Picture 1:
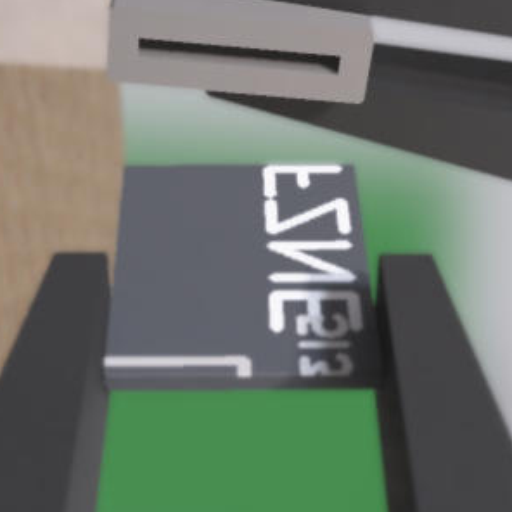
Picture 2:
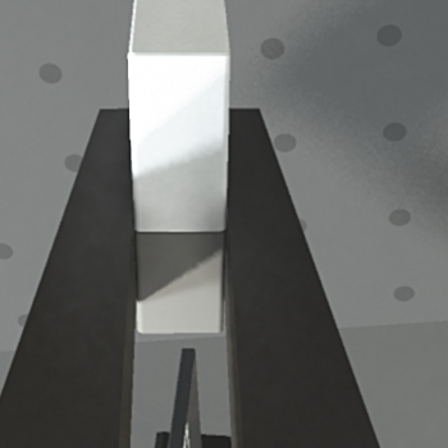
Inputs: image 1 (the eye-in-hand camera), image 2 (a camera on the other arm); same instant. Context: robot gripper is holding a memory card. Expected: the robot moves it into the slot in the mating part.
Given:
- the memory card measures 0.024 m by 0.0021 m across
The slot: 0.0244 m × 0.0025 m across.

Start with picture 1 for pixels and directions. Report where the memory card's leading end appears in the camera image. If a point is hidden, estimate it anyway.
[239, 171]
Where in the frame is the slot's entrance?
[239, 56]
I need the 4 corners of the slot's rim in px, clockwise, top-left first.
[138, 37], [340, 56], [337, 74], [137, 57]
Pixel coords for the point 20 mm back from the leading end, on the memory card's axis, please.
[241, 294]
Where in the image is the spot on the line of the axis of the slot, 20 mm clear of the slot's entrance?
[239, 140]
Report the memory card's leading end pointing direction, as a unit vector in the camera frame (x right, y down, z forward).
[-0.01, -0.63, 0.77]
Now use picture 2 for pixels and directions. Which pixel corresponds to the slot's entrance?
[180, 250]
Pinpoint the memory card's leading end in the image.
[181, 403]
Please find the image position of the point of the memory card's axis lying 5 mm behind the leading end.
[183, 429]
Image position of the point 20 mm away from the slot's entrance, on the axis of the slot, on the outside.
[180, 368]
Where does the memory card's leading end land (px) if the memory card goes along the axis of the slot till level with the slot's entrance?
[180, 250]
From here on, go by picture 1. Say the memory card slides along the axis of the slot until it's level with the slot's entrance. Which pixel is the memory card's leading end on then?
[239, 56]
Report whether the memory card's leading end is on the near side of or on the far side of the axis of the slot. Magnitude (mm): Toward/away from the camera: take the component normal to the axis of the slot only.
0.0 mm
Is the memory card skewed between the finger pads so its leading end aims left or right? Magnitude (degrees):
1° left
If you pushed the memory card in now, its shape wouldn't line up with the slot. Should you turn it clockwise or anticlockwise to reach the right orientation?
Turn it clockwise.
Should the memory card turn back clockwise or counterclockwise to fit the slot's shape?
clockwise
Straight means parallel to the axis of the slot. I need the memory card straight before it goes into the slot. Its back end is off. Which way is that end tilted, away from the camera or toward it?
Away from the camera.
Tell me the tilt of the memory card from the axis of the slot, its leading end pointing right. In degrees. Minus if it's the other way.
-1
